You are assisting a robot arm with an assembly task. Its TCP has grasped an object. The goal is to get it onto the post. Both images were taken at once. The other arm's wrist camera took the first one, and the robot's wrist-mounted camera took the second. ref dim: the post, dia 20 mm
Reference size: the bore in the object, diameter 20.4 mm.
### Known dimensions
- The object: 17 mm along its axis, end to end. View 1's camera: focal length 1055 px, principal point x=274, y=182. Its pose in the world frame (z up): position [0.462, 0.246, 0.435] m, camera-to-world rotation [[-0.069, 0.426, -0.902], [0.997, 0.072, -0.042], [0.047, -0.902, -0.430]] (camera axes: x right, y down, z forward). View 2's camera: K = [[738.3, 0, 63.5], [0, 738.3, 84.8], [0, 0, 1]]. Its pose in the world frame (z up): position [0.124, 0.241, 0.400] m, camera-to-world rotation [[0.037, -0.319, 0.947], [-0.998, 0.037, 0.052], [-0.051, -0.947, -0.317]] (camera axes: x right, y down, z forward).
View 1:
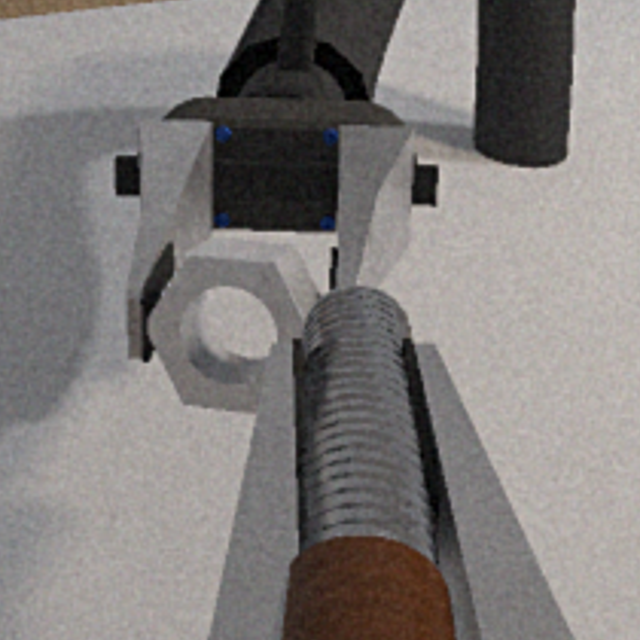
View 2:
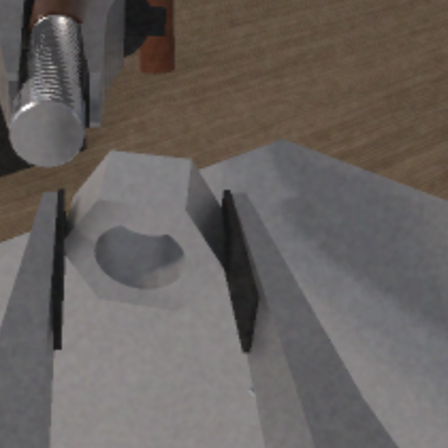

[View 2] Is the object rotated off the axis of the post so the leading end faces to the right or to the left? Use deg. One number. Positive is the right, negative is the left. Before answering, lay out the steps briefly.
Leading end at x=148, y=205
10 mm back along its center line: x=143, y=235
If it were straight, that would be at x=151, y=229
The difference has a component of 8.2 px to the left
At about 4.37 px/mm, that's 8.2 / 4.37 = 1.9 mm
Its back end leans asin(1.9 / 10) = 11° that way, so its leading end points to the right
So: 11

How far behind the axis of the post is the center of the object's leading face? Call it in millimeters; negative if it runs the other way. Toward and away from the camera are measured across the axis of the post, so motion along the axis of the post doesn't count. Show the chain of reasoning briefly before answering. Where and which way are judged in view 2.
View 2: leading end at x=148, y=205, post at x=46, y=135
View 1: leading end at x=228, y=335, post at x=356, y=330
Let g be the gap along the axis, d the offset away from view 2's camera, and s the offset to the right in view 2
s ≈ 25.1 mm
In view 2 it looks 13.9 mm out along the axis: 0.47 g + 0.87 d - 0.13 s = 13.9
In view 1 it looks -0.8 mm out along the axis: 0.47 g - 0.88 d + 0.06 s = -0.8
Solving: g = 15.9 mm, d = 11.1 mm
So: 11.1

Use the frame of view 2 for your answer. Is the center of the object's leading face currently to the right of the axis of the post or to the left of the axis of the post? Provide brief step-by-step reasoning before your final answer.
Leading end at x=148, y=205, post at x=46, y=135
Gap along the axis ≈ 15.6 mm
Pushed straight on, it lands at x=144, y=172
Its miss has a component of 97.2 px to the right
Scale that way ≈ 3.88 px/mm
Offset = 97.2 / 3.88 = 25.1 mm
So: right

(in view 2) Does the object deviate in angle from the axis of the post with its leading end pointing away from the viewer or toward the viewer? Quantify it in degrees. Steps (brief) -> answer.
If it were straight, the object would be seen about 33° from end-on
It's seen about 44° from end-on
Its back end leans 44 - 33 = 11° away from the viewer, so its leading end points toward the viewer
So: 11° toward

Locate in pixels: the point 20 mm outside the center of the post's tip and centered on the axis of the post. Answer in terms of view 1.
x=355, y=283

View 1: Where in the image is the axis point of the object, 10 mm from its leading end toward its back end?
x=241, y=321

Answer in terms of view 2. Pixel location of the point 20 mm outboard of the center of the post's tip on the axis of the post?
x=41, y=175

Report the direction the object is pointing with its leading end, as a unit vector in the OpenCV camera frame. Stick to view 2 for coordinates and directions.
[0.21, -0.56, 0.80]

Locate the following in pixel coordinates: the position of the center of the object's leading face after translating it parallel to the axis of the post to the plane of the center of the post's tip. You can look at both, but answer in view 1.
x=219, y=375

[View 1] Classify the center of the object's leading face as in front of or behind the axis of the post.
behind

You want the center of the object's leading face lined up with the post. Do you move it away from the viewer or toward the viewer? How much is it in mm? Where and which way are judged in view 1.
12.6 mm toward
